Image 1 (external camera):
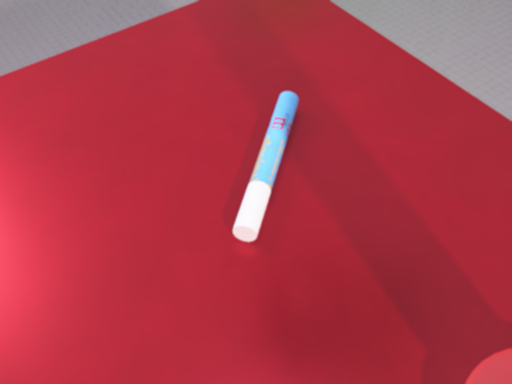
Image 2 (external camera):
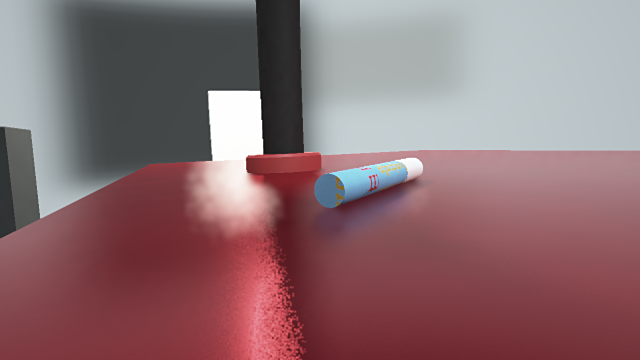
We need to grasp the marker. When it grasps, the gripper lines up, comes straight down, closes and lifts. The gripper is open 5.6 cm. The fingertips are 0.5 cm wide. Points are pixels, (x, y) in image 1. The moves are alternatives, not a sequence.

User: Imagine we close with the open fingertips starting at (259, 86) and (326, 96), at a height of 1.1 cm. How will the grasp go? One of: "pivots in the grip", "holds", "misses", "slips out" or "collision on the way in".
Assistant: misses

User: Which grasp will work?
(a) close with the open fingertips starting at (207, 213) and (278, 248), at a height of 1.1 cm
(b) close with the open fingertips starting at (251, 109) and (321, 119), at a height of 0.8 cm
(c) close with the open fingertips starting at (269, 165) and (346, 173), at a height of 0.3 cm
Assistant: (b)

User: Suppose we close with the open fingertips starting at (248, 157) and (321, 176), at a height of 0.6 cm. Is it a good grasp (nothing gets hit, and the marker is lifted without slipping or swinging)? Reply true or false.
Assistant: true

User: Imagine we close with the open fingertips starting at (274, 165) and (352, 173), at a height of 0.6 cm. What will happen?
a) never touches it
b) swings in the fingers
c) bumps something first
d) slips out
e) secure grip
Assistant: c
